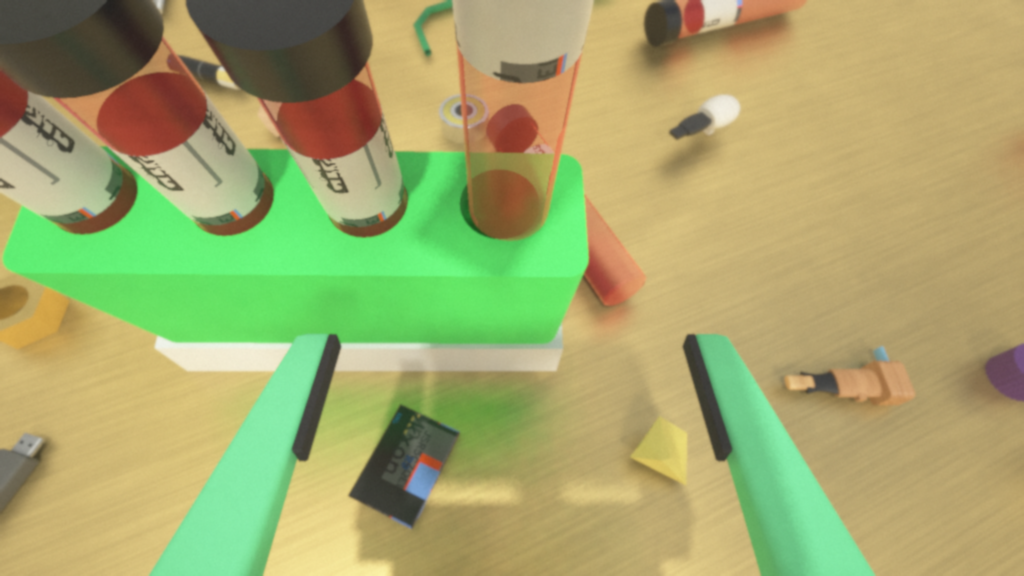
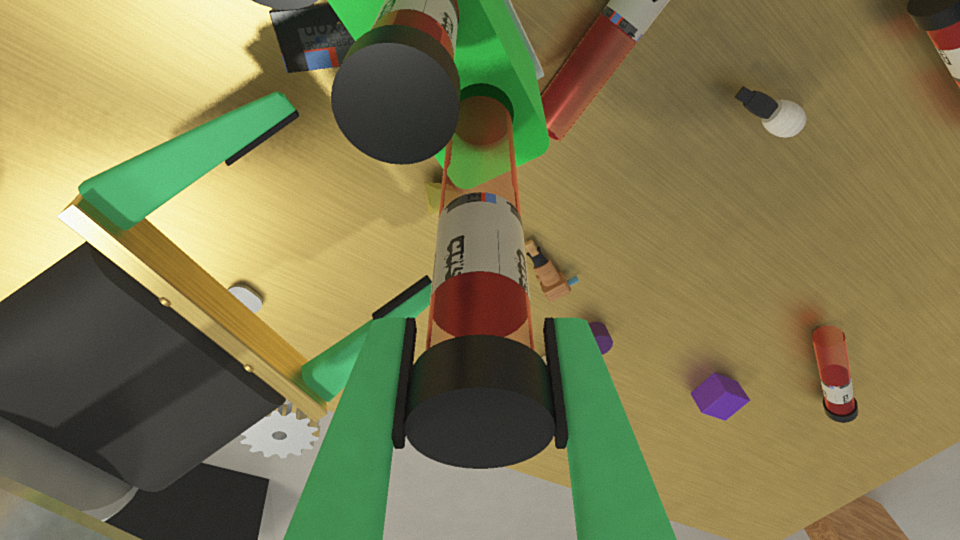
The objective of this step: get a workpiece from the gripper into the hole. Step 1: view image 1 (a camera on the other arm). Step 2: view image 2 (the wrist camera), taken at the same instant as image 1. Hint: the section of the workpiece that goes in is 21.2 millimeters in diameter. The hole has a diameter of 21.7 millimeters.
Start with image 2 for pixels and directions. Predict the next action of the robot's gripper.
Shift the workpiece 3 mm toward the camera. Then guide it straight in.
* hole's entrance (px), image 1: [499, 203]
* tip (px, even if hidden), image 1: [509, 207]
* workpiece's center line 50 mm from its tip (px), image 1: [518, 61]
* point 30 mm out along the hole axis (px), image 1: [502, 131]
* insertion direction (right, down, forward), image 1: [-0.04, 0.36, 0.93]
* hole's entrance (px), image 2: [481, 115]
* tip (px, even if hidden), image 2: [480, 125]
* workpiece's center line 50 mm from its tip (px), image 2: [480, 213]
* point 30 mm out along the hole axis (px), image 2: [481, 162]
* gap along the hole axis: 1 mm
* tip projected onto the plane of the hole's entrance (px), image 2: [480, 124]
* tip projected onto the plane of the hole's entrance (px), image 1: [508, 209]
